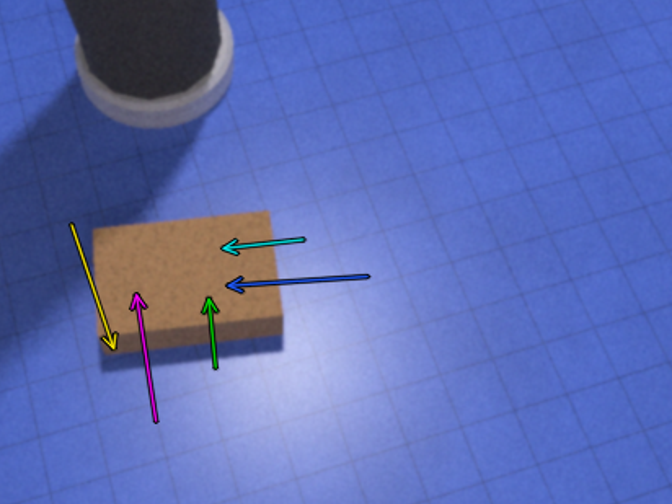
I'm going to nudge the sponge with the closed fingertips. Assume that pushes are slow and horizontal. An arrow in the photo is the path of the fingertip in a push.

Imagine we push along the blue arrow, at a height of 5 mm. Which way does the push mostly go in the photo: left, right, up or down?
left

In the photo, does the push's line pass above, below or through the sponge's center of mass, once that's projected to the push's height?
Through it

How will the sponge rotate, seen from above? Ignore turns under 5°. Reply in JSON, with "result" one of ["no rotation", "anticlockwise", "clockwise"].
{"result": "no rotation"}
